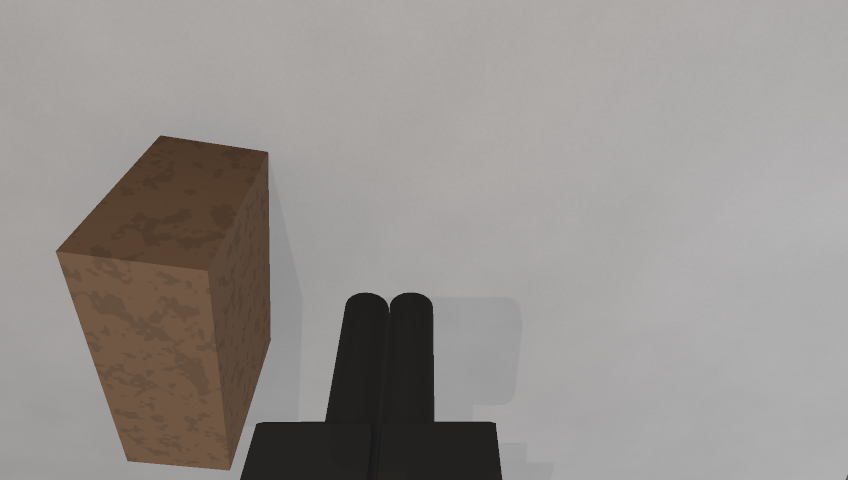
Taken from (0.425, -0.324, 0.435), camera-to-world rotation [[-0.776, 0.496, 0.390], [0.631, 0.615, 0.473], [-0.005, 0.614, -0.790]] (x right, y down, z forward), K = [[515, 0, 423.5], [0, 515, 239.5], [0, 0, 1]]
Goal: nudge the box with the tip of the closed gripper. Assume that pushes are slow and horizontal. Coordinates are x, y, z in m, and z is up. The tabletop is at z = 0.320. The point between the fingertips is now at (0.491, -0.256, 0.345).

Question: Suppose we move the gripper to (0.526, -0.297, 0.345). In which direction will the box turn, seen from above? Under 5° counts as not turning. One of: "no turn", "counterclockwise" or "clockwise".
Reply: counterclockwise

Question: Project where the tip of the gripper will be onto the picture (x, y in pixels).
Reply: (171, 289)

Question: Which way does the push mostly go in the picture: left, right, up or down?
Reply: left

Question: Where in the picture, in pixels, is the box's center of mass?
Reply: (196, 309)

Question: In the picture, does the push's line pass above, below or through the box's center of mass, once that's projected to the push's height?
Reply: Above it

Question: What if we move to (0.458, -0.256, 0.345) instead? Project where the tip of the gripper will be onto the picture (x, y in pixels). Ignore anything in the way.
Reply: (500, 253)

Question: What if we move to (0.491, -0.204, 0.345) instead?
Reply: (507, 413)
